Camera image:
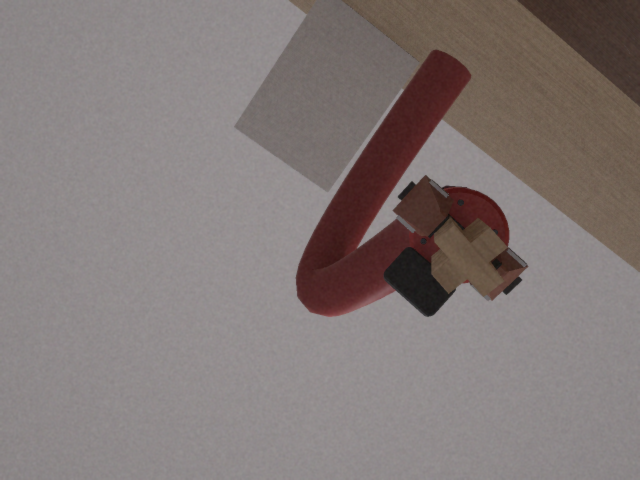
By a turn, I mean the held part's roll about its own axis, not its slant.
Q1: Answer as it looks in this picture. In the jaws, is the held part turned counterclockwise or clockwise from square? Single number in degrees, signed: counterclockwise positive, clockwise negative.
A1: -6

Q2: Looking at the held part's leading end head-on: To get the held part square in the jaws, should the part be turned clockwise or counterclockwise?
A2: counterclockwise

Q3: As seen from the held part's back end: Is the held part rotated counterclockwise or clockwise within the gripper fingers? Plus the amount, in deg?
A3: 6 degrees counterclockwise

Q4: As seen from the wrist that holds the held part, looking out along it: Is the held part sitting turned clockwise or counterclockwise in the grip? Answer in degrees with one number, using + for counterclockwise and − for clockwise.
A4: 6

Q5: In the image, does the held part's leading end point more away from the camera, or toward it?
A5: toward
